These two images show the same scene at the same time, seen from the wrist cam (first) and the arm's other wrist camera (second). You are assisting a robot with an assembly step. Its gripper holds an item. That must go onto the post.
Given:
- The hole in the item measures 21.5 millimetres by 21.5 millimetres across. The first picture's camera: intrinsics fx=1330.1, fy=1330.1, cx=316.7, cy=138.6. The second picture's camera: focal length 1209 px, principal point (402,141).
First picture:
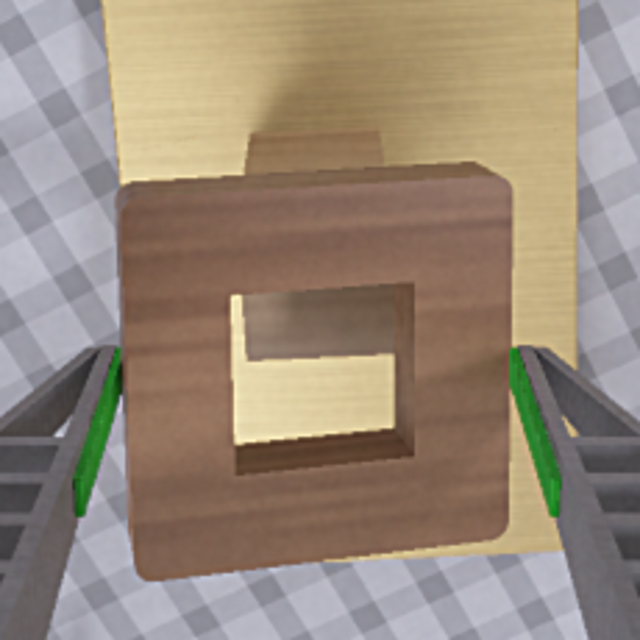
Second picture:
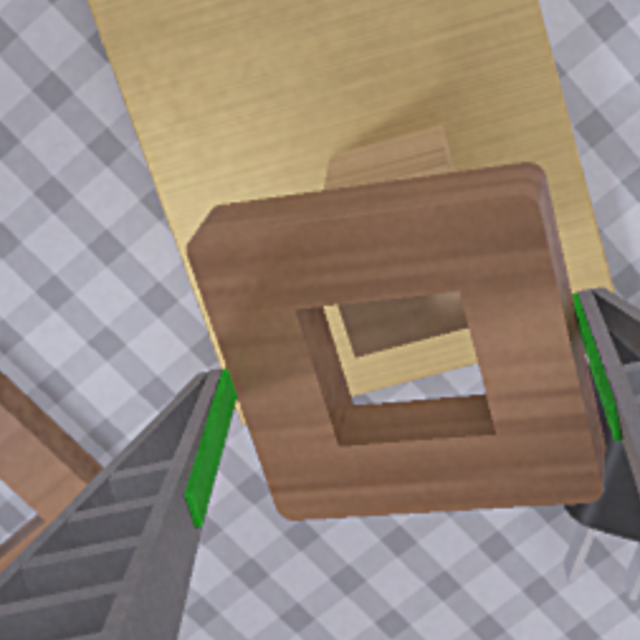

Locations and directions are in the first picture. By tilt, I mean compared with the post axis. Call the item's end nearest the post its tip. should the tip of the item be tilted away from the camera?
no
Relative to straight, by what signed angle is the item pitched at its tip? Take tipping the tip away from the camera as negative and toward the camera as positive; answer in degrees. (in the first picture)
-6.6°
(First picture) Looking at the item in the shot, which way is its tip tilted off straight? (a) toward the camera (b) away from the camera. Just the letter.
b
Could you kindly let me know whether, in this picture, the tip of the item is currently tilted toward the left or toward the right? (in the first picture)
The tip is tilted toward the left.
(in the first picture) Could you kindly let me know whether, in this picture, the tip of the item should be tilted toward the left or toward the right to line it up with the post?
The tip should be tilted toward the right.
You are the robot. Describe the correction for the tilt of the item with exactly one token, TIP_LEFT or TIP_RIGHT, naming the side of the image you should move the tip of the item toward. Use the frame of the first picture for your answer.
TIP_RIGHT
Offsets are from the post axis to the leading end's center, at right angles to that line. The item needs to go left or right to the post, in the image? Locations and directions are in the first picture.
Right
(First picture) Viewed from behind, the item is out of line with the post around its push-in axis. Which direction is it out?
Clockwise
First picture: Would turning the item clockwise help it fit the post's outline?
No.
